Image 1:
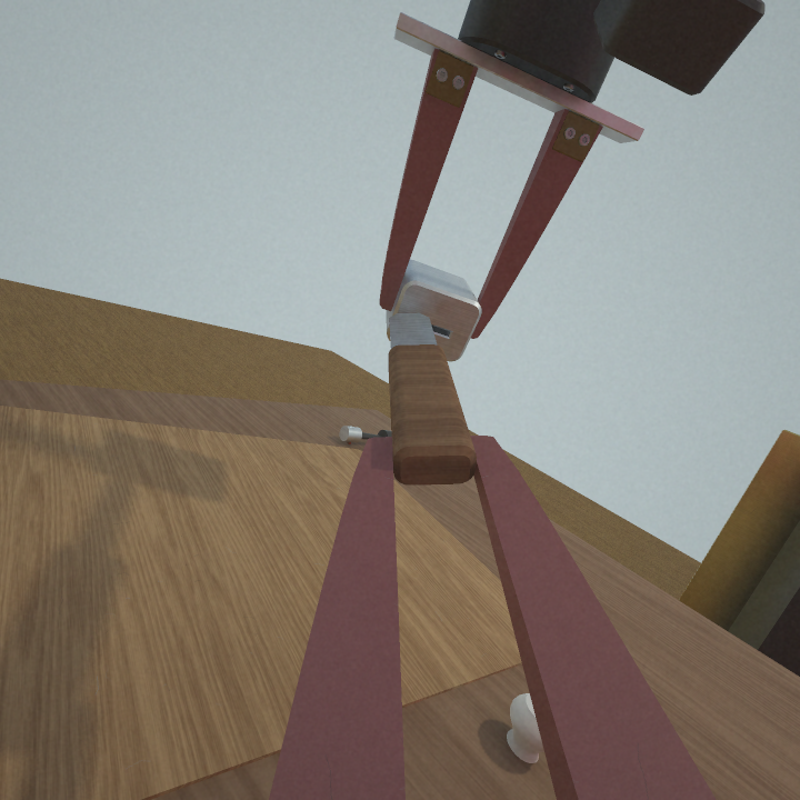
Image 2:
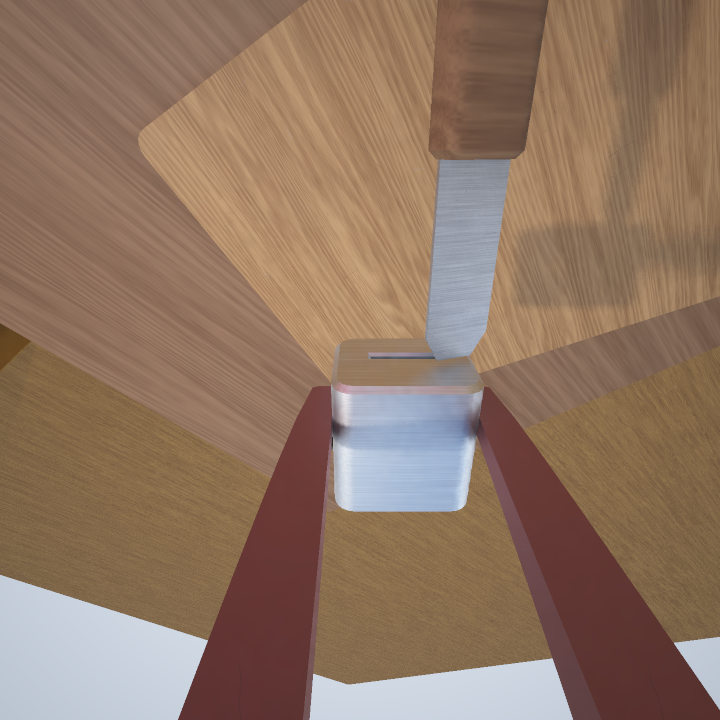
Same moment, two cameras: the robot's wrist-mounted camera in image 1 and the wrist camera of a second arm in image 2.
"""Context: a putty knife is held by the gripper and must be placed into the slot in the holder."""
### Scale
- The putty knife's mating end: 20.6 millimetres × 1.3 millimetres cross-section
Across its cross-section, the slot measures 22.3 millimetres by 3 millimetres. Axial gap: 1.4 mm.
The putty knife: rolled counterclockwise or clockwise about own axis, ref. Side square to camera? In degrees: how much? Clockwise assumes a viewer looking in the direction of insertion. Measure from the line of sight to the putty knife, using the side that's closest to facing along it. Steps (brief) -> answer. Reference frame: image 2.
Across its leading end, its midline runs from (436, 360) to (469, 354)
Square to the camera, that would run from (434, 355) to (472, 359)
So it's rolled about 34° counterclockwise
Answer: 34° counterclockwise

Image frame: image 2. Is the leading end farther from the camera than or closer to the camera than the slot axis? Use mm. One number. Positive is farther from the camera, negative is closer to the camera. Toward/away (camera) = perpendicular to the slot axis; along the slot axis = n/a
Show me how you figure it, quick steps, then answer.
Image 2: leading end at (453, 357), slot at (405, 355)
Image 1: leading end at (408, 313), slot at (430, 328)
Let g be the gap along the axis, d the offset away from image 2's camera, and s the offset to the right in image 2
s ≈ 15.2 mm
In image 2 it looks 0.2 mm out along the axis: 0.9 g + 0.43 d - 0.03 s = 0.2
In image 1 it looks -9.6 mm across the axis (right is positive): -0.71 d - 0.7 s = -9.6
Solving: g = 1.4 mm, d = -1.5 mm
Answer: -1.5

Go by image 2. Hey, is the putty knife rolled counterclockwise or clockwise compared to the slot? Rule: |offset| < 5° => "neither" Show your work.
Across its leading end, its midline runs from (436, 360) to (469, 354)
Matched to the slot, that would run from (434, 357) to (472, 357)
So it's rolled about 20° counterclockwise
Answer: counterclockwise

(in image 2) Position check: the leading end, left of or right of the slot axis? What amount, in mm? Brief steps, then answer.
Leading end at (453, 357), slot at (405, 355)
Gap along the axis ≈ 1.4 mm
Pushed straight in, it lands at (453, 361)
Its miss has a component of 48.1 px right
Scale that way ≈ 3.17 px/mm
Offset = 48.1 / 3.17 = 15.2 mm
Answer: 15.2 mm right

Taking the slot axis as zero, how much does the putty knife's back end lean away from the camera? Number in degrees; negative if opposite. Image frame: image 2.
-1

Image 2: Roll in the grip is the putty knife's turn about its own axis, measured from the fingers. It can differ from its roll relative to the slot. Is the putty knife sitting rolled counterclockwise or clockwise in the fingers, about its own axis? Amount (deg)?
0°
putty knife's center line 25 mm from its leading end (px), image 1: (411, 331)
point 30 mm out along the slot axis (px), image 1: (436, 351)
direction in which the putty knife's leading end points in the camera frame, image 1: [-0.04, -0.50, 0.87]
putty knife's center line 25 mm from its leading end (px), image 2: (462, 279)
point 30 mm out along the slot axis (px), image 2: (410, 263)
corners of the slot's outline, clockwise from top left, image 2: (370, 353), (438, 353), (440, 357), (370, 357)
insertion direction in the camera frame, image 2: [0.00, 0.90, 0.44]
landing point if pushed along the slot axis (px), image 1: (408, 312)
